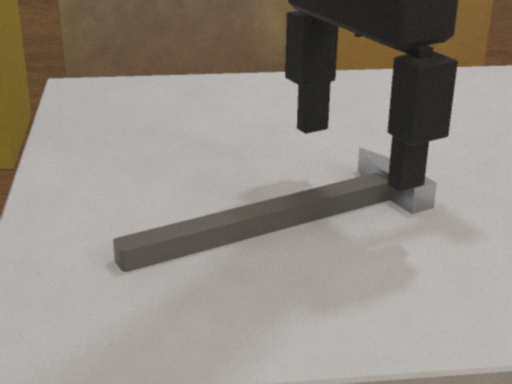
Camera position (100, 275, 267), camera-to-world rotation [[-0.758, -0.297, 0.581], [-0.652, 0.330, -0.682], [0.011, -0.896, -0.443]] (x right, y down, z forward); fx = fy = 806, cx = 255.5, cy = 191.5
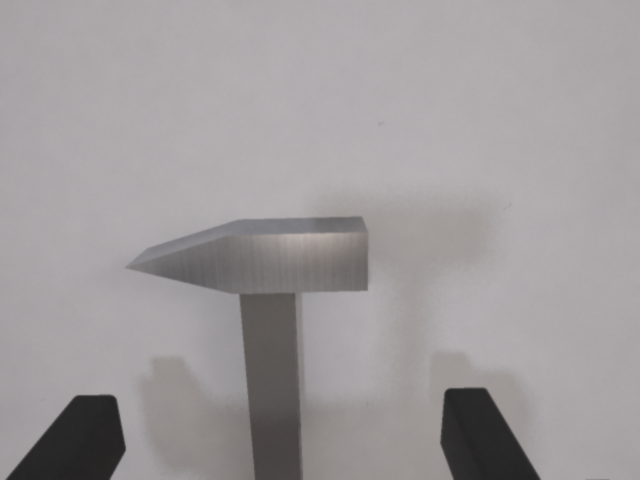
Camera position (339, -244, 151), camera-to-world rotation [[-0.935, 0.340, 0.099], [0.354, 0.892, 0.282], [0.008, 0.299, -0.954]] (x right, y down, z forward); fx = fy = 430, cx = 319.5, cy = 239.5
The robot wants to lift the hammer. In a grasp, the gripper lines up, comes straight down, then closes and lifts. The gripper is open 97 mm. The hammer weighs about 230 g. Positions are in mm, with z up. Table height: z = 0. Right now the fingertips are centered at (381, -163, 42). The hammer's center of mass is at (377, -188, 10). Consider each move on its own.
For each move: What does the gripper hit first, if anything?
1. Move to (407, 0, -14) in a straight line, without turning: The table
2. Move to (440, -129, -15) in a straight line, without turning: The table
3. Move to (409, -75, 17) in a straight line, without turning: Nothing
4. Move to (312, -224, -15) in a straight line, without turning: The hammer
